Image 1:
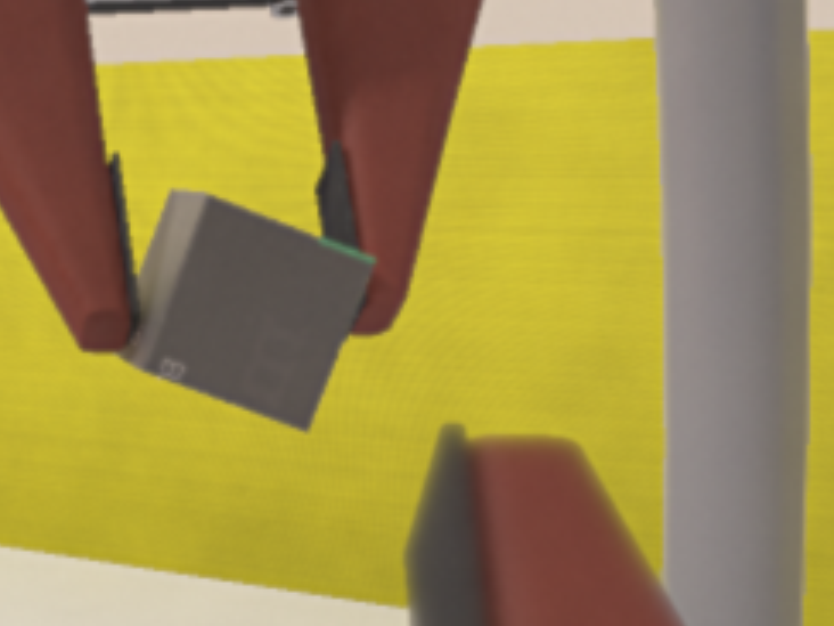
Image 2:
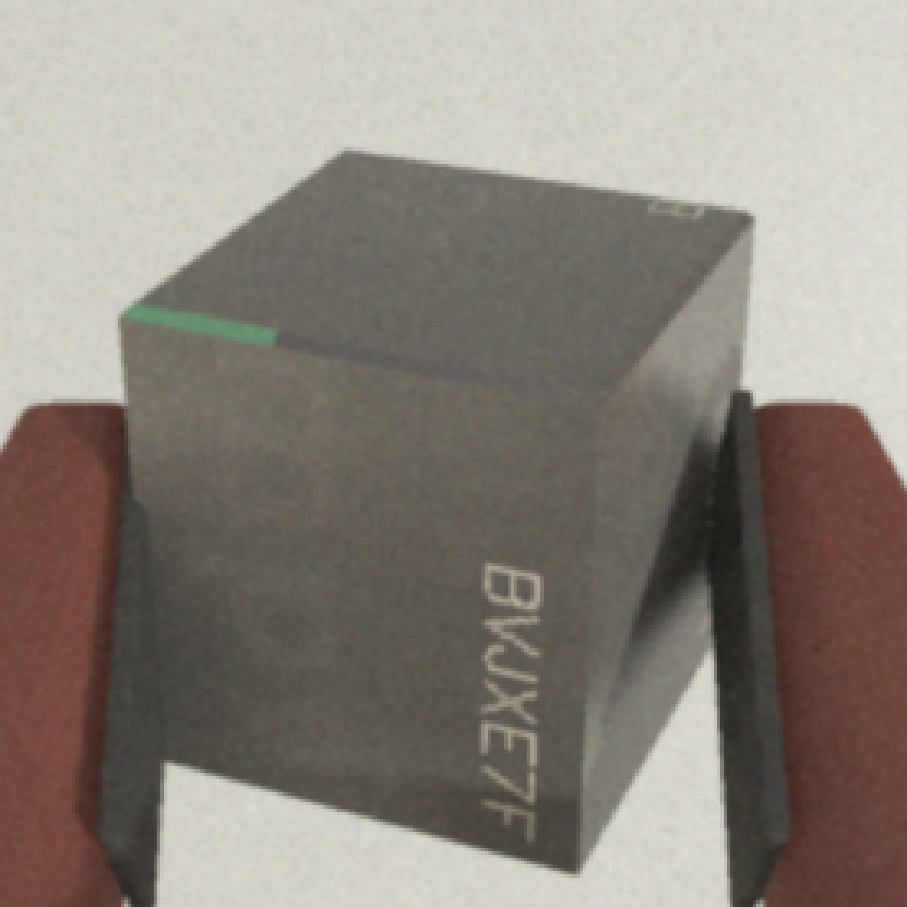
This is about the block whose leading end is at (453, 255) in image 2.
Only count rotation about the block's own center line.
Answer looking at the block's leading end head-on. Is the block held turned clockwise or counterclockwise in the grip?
clockwise
